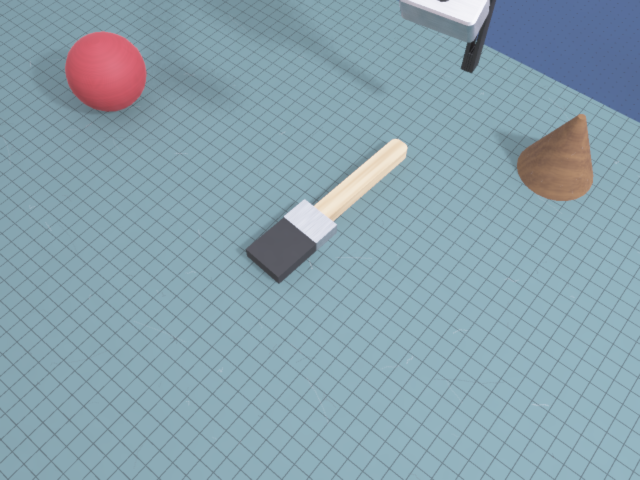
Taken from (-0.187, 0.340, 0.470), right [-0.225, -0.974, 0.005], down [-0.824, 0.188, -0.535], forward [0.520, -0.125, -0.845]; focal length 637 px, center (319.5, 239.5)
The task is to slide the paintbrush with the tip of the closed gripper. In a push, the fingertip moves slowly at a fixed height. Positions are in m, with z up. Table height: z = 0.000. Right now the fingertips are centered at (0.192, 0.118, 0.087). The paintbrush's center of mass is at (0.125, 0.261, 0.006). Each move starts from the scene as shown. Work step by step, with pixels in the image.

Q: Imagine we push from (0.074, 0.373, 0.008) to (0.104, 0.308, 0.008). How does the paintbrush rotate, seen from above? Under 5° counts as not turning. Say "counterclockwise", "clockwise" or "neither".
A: Center of mass: (324, 213)
Path: (205, 286) to (277, 241)
The line of the push goes through the center of mass.
That leaves almost no lever to turn it.
Answer: neither

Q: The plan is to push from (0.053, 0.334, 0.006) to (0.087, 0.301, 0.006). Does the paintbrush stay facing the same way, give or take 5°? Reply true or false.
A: Center of mass: (324, 213)
Path: (256, 300) to (288, 257)
Looking along the push, its line passes 0.002 m left of the center of mass.
That leaves almost no lever to turn it.
Answer: true
